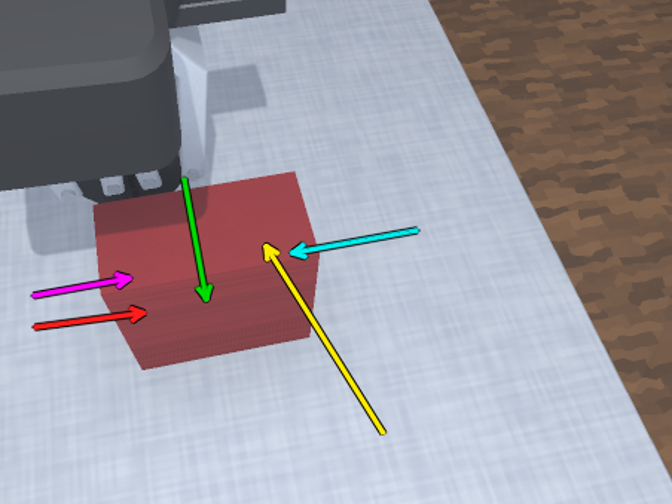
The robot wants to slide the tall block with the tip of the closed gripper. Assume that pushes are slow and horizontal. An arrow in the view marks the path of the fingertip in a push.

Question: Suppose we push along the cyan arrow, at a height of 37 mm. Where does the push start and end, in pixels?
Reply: From (416, 230) to (292, 252)

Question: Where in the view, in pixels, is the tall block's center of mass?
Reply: (212, 278)

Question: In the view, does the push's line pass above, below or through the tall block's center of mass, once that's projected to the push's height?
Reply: Through it

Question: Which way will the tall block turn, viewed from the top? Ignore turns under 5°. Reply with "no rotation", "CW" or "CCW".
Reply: no rotation
